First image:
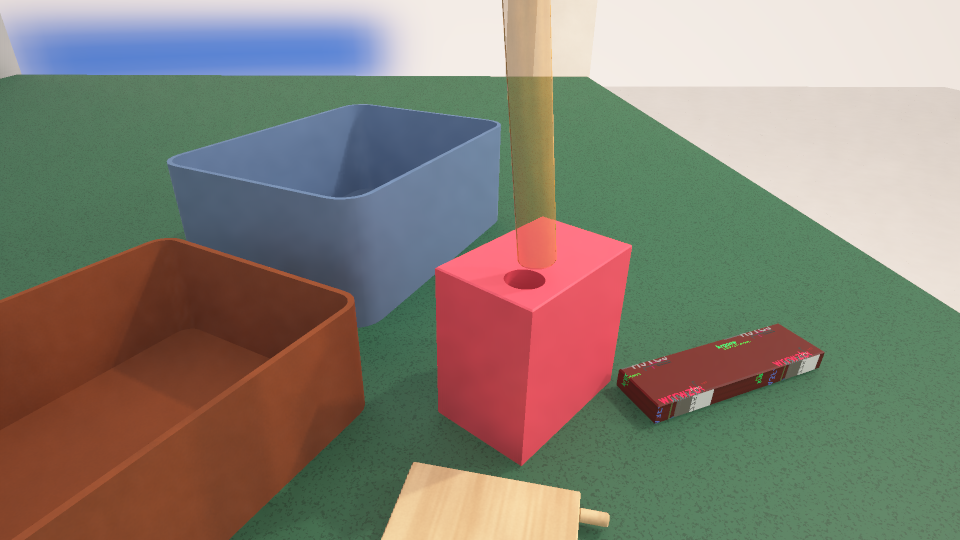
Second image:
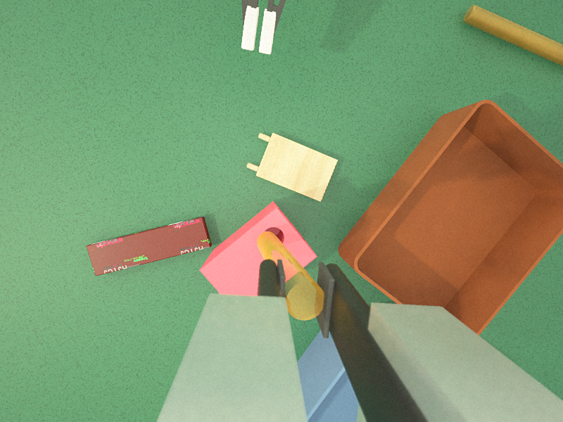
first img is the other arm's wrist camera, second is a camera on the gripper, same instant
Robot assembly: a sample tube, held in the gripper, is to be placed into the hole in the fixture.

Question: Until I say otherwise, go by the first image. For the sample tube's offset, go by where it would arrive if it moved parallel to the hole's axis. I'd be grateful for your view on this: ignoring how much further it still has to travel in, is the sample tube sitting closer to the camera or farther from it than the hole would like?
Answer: farther

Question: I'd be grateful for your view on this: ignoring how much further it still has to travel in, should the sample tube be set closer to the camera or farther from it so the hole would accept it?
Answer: closer

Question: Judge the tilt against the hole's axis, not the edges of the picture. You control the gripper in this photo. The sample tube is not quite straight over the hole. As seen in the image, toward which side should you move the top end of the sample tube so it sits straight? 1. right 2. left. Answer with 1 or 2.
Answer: 1

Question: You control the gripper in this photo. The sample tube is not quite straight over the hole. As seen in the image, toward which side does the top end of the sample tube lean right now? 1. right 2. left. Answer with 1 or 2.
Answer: 2

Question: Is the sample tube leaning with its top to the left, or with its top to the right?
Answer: Top to the left

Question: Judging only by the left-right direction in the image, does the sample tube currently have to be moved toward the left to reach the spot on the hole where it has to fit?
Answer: Yes
